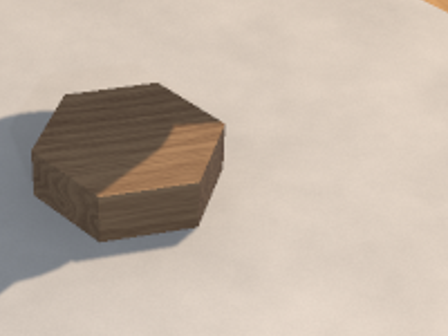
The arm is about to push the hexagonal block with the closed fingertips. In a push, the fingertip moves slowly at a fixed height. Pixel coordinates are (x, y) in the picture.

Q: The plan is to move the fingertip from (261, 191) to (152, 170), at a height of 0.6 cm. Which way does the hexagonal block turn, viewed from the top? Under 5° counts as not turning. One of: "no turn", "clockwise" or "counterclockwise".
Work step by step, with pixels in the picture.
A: In the picture, it goes mostly left.
The center of mass is at (129, 159). Projected to the push's height, it's at (129, 167).
The push's line passes through the center of mass.
Pushing left, through the center of mass, slides it with almost no turn.
Answer: no turn
